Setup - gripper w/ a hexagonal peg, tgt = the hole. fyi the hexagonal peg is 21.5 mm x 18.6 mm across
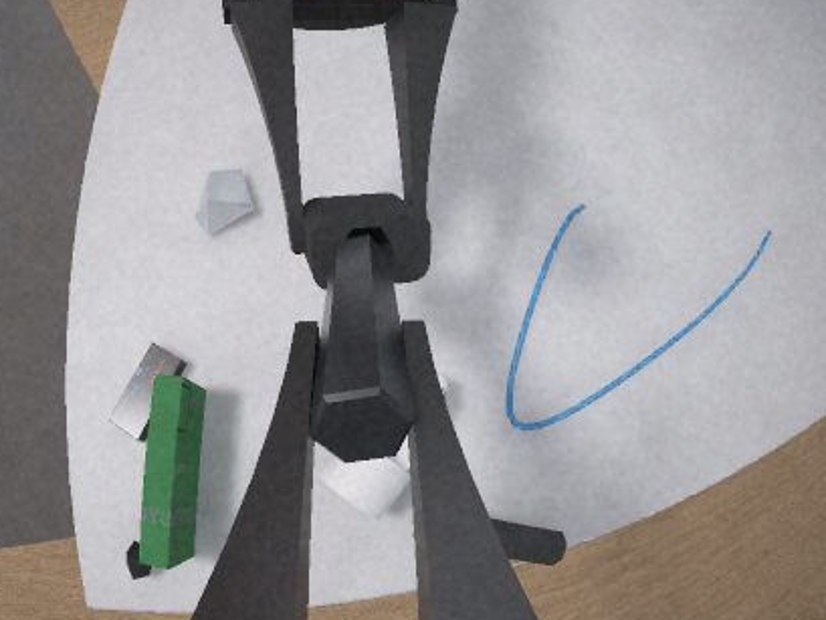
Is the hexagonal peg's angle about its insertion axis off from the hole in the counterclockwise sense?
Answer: Yes.
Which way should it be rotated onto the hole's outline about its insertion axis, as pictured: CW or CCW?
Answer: CW
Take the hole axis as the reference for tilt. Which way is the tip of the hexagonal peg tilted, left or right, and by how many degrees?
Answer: Right, 13 degrees
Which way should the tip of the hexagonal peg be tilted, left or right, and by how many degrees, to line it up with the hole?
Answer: Left, 13 degrees
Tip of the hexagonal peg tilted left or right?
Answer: Right
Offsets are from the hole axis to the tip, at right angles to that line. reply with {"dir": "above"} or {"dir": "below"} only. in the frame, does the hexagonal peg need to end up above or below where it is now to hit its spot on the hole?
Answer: {"dir": "above"}
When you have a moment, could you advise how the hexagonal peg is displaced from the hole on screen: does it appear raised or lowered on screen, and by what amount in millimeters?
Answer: Lowered, 1.5 mm
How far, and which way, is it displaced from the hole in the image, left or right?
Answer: 3.5 mm left
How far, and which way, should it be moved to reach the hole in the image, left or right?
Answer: 3.5 mm right
